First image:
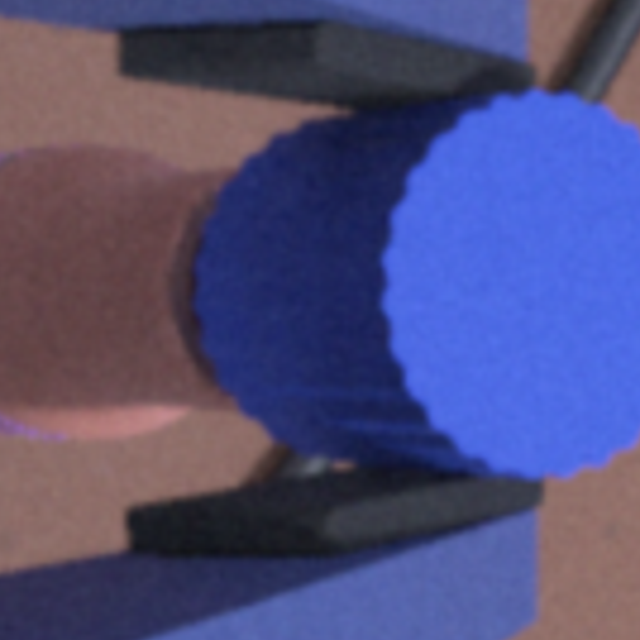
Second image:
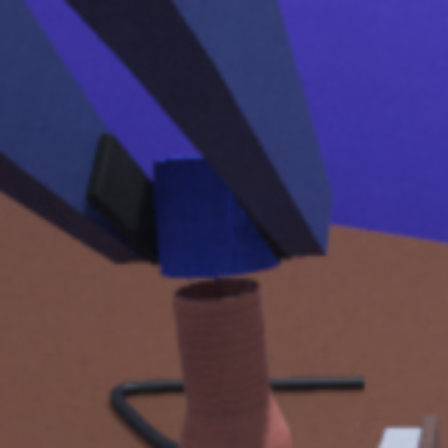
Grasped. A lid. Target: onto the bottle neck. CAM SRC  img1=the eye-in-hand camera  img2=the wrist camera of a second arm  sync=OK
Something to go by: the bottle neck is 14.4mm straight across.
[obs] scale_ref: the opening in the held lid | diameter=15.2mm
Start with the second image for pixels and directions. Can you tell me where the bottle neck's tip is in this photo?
(215, 288)
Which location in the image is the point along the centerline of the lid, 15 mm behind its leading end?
(215, 176)
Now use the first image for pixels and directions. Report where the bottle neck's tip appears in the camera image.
(288, 288)
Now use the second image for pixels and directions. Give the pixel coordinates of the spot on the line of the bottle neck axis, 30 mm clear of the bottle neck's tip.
(199, 100)
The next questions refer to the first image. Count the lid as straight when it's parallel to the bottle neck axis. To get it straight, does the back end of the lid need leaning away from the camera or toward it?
Toward the camera
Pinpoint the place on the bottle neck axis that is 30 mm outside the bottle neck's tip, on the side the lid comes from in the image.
(572, 283)
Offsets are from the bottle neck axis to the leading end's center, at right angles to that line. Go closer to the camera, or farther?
Closer.
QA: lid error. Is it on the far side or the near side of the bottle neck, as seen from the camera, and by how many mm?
Far side, 2.9 mm
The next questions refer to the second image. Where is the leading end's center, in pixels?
(220, 268)
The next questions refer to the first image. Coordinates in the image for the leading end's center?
(356, 288)
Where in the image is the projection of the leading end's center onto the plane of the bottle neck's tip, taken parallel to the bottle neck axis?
(335, 288)
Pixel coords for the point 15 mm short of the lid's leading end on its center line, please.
(512, 285)
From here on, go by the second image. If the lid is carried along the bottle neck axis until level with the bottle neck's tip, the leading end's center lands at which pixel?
(221, 283)
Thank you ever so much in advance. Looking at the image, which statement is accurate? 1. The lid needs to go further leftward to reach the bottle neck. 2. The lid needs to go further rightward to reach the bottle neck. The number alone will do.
1
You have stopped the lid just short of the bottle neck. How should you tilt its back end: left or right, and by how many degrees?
Left, 2°
